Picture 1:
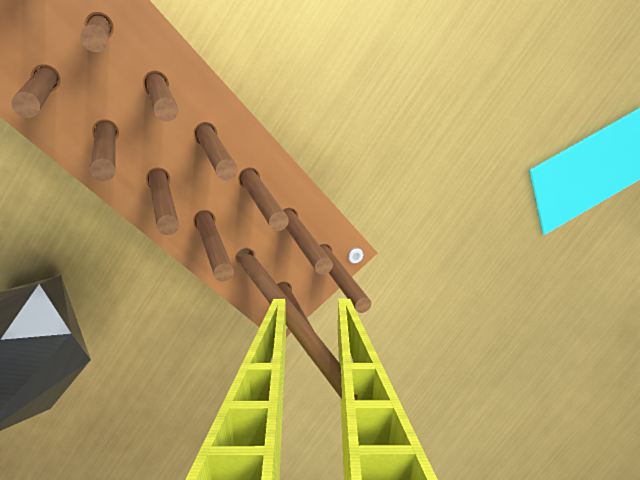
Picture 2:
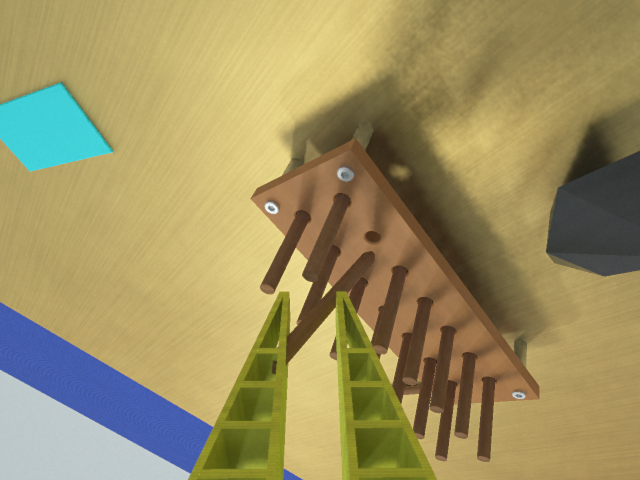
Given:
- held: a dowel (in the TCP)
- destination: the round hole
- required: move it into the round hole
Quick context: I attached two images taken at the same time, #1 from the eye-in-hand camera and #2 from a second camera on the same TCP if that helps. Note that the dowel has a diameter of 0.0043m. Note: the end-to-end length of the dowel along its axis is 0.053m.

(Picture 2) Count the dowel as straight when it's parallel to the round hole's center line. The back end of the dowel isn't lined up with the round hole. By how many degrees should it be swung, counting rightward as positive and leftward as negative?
+15°
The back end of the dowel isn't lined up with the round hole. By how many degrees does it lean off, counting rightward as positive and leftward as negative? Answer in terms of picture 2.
-15°
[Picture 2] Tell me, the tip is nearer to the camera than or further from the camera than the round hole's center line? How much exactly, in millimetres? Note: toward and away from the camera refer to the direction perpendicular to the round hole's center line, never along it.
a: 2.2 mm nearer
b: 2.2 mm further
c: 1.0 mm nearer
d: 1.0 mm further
b
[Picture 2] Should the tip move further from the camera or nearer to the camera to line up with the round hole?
nearer
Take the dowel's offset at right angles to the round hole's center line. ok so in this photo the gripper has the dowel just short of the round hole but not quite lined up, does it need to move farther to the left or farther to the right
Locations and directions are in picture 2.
farther to the left
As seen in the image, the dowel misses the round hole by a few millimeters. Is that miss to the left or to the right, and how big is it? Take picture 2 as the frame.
To the right, 1.3 mm
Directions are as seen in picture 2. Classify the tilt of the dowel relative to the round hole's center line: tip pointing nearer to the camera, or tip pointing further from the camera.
further
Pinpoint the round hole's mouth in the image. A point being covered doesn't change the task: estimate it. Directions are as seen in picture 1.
(245, 257)
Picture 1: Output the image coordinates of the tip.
(244, 257)
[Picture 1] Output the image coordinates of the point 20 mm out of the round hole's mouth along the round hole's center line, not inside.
(262, 292)
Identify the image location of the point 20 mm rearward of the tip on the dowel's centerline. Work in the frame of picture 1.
(280, 302)
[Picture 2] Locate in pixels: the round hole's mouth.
(372, 237)
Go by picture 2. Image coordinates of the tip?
(371, 254)
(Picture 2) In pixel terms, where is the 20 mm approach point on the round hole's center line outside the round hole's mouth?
(356, 286)
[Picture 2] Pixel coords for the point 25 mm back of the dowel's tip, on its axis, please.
(331, 299)
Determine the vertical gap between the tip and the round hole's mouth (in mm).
4.5
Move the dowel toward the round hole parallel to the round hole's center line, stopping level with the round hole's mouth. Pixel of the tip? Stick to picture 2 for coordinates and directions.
(375, 243)
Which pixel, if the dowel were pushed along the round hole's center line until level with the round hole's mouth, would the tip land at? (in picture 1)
(241, 249)
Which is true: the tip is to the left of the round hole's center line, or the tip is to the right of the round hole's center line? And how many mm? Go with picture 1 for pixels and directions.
0.2 mm left
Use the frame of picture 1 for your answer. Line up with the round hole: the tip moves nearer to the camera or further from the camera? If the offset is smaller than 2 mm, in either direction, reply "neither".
further
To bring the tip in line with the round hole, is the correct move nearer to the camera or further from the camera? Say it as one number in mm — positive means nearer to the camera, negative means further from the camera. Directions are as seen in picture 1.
-2.6
